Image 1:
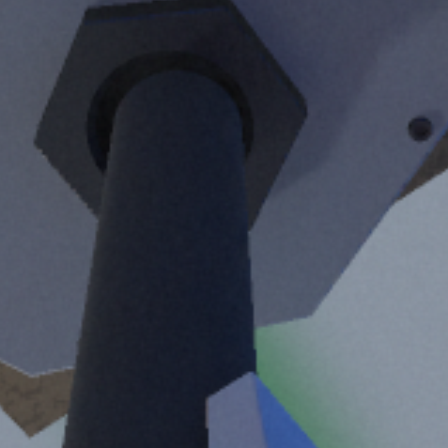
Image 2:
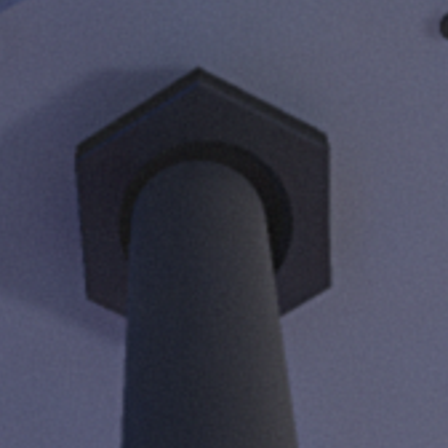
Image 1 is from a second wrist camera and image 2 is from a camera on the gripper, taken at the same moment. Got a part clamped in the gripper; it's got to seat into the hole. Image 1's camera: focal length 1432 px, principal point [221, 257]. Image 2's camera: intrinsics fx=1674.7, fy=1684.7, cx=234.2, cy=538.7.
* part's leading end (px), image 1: [177, 132]
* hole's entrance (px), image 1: [170, 130]
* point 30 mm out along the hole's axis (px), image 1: [165, 212]
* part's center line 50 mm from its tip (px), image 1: [170, 282]
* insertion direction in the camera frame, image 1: [-0.01, -0.45, 0.89]
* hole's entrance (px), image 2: [205, 226]
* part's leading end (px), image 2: [198, 226]
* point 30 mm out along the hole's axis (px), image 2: [210, 307]
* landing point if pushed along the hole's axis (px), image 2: [198, 223]
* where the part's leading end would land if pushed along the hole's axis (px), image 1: [177, 129]

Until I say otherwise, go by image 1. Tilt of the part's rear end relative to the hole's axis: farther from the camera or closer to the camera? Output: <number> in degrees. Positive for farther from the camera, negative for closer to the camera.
0

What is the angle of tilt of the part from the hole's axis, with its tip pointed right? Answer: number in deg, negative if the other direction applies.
0

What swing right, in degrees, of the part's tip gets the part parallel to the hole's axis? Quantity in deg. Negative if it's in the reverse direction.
0

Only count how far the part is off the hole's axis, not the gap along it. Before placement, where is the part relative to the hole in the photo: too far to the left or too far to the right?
It's too far to the right.

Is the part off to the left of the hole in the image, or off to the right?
It's off to the right.
